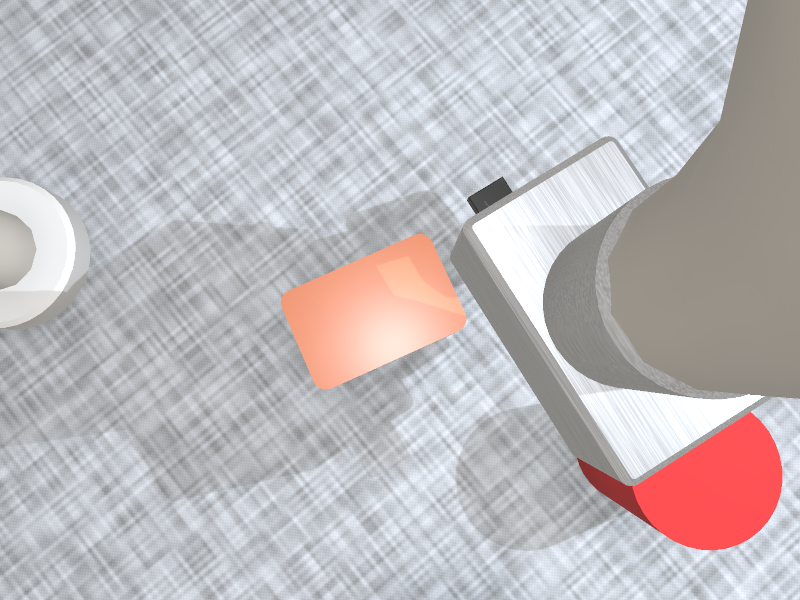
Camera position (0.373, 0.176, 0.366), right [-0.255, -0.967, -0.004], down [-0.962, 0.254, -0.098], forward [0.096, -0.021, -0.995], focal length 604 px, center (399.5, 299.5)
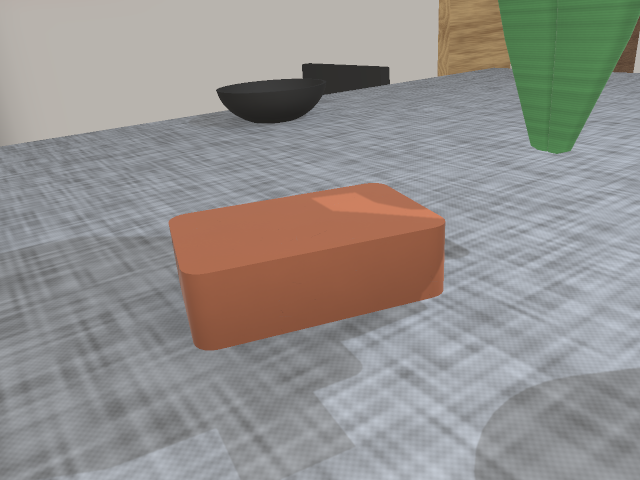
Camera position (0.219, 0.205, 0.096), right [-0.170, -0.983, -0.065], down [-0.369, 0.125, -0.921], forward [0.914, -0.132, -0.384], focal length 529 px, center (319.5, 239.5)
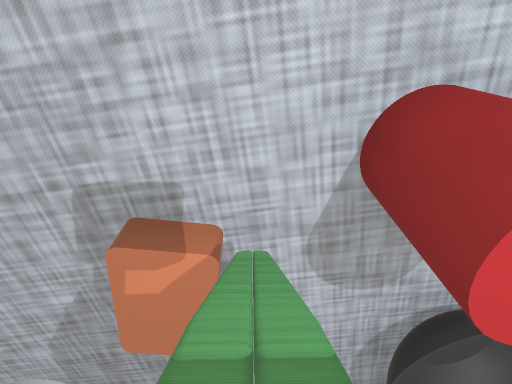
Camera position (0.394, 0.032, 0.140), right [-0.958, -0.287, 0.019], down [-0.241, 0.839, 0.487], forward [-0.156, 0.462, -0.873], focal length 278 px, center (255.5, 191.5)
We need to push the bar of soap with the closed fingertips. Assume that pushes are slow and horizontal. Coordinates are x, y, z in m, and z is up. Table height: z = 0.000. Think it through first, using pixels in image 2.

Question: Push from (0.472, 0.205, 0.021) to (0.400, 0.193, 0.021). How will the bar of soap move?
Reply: Center of mass: (303, 253)
Path: (242, 190) to (281, 240)
Looking along the push, its line passes 0.008 m right of the center of mass.
Pushing on the right turns it counterclockwise.
Answer: It slides, and turns counterclockwise by about 20° (seen from above).
